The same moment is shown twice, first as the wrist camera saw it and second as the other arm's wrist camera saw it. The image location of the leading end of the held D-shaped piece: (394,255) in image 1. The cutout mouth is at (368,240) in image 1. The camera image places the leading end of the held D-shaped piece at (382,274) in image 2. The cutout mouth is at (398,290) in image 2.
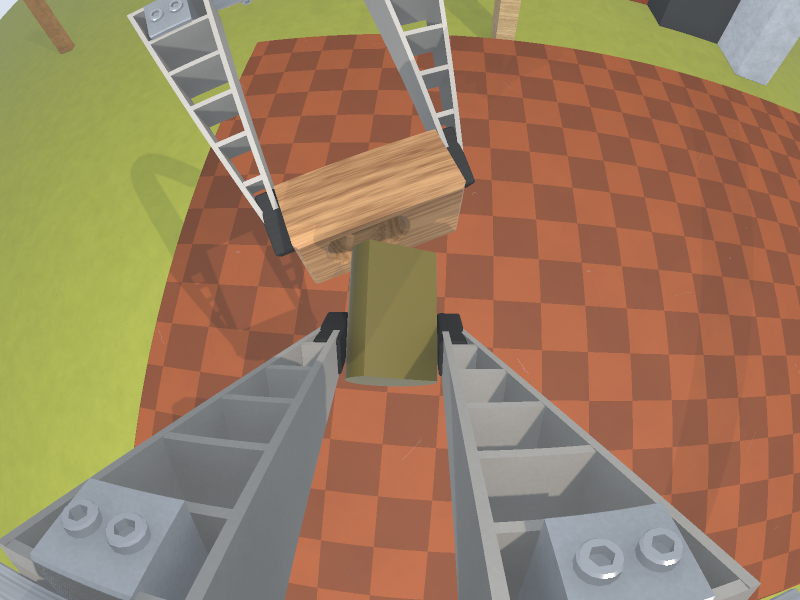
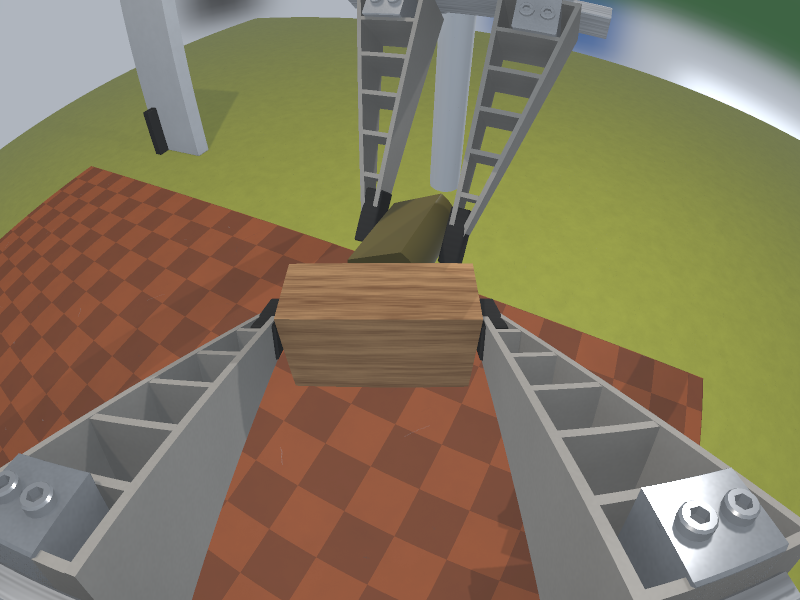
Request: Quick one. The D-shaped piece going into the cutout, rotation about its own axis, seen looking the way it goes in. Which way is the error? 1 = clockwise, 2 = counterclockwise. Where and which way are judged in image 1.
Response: 1
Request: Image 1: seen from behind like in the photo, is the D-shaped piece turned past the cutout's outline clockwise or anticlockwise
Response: clockwise
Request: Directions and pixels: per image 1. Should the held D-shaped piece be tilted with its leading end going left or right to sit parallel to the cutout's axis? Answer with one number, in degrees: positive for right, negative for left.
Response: -23
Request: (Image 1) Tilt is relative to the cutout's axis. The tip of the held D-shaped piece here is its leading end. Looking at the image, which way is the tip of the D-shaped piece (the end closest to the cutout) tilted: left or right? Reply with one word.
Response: right
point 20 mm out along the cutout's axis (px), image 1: (390,292)
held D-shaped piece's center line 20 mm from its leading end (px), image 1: (392,313)
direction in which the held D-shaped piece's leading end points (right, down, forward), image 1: [0.02, -0.95, 0.30]
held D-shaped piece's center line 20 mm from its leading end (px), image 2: (404,242)
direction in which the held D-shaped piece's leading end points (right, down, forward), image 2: [-0.39, 0.65, -0.65]
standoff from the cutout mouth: 8.4 mm
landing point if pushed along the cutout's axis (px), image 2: (381,291)
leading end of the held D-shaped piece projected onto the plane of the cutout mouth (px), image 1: (384,234)
